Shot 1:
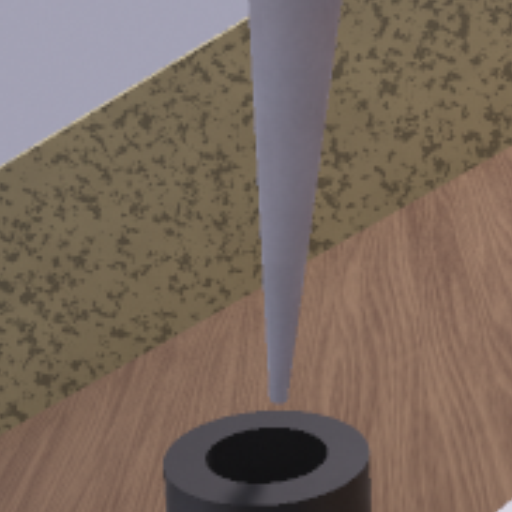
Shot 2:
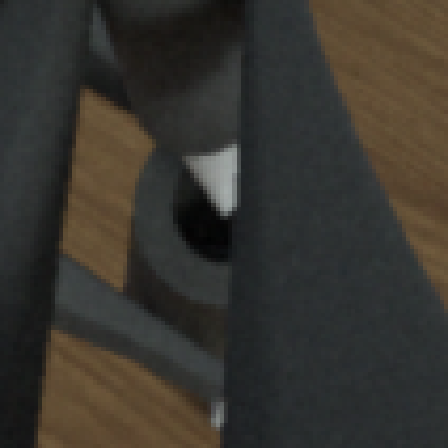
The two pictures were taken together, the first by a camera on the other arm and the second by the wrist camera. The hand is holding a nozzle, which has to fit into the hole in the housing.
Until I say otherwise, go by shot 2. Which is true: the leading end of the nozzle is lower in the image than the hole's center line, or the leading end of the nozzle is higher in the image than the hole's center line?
lower
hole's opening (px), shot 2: (227, 205)
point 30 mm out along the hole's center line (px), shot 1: (252, 184)
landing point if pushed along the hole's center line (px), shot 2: (221, 218)
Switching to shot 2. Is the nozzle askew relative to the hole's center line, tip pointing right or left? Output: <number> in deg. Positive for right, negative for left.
7
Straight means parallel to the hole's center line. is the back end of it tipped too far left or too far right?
left
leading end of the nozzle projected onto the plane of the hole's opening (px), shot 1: (281, 453)
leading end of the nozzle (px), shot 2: (225, 204)
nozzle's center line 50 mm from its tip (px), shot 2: (197, 82)
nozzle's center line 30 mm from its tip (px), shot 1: (289, 128)
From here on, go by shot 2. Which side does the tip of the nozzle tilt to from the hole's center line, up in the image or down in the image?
up
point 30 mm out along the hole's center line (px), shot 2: (247, 132)
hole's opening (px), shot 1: (266, 454)
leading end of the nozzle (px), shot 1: (278, 399)
